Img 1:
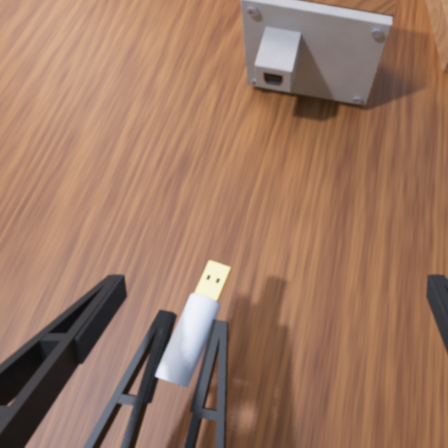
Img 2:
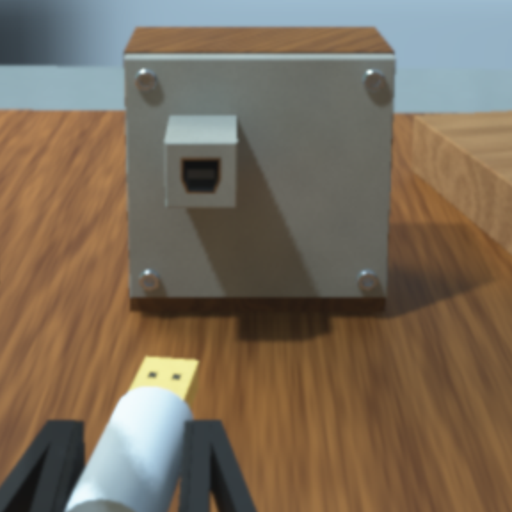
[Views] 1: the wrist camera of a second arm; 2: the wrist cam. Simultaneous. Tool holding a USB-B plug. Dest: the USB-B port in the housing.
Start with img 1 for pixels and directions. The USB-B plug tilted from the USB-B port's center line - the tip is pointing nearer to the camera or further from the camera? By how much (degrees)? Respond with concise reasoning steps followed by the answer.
If it were straight, the USB-B plug would be seen about 78° from end-on
It's seen about 77° from end-on
Its tail end leans 78 - 77 = 1° nearer to the camera, so its tip points further from the camera
Final answer: further, 1°
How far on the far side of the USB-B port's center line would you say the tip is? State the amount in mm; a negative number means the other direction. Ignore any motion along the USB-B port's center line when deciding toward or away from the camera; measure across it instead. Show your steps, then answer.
Img 1: tip at [220, 266], USB-B port at [273, 79]
Img 2: tip at [172, 380], USB-B port at [200, 175]
Let g be the gap along the axis, d the offset away from img 1's camera, and s the offset to the right in img 1
s ≈ -1.5 mm
In img 1 it looks 70.5 mm out along the axis: 0.81 g + 0.59 d = 70.5
In img 2 it looks 30.9 mm out along the axis: 0.32 g + 0.94 d + 0.06 s = 30.9
Solving: g = 83.8 mm, d = 4.4 mm
Final answer: +4.4
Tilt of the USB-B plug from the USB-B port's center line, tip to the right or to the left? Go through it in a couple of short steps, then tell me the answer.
Tip at [220, 266]
30 mm back along its center line: [182, 354]
If it were straight, that would be at [196, 358]
The difference has a component of 14.3 px to the left
At about 3.1 px/mm, that's 14.3 / 3.1 = 4.6 mm
Its tail end leans asin(4.6 / 30) = 9° that way, so its tip points to the right
Final answer: right
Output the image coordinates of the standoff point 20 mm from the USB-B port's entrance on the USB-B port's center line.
[263, 115]
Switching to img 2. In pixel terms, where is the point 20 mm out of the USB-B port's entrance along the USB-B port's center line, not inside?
[198, 206]
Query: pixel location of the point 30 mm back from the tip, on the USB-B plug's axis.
[122, 499]
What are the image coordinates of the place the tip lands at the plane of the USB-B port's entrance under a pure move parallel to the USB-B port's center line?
[192, 190]
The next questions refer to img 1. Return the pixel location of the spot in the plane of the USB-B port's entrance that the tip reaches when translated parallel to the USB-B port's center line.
[268, 83]
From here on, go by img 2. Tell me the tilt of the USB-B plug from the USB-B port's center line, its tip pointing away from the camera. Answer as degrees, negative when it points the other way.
+2
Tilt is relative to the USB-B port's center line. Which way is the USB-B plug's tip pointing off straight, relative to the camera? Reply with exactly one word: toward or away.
away
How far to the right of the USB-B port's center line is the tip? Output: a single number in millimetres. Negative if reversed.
-1.7
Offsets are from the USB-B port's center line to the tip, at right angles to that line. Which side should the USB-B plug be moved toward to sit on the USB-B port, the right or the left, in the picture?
right
